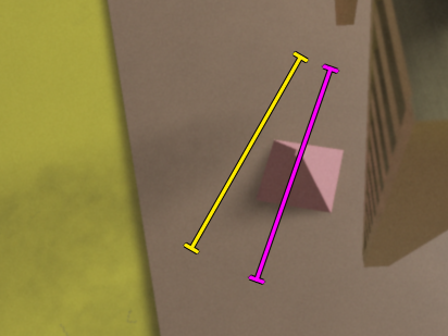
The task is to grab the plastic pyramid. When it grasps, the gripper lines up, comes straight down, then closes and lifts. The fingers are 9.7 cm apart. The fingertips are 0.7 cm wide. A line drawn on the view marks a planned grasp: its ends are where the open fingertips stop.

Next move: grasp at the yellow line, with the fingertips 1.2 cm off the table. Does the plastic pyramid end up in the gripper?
No.
